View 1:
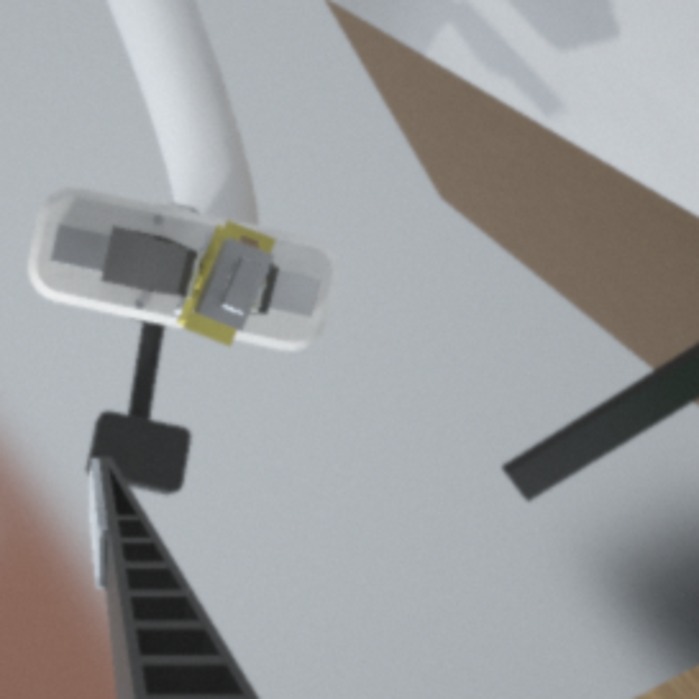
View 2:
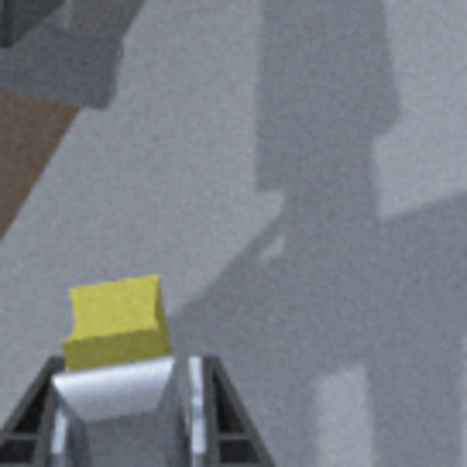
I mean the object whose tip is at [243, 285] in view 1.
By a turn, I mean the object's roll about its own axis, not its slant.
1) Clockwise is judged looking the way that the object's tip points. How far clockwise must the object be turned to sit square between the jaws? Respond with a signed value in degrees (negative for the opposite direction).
9

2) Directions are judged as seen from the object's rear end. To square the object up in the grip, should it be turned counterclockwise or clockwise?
clockwise

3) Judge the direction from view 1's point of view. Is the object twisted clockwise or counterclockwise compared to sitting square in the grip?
clockwise

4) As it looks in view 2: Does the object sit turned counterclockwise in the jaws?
yes

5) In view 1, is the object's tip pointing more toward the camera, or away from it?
toward
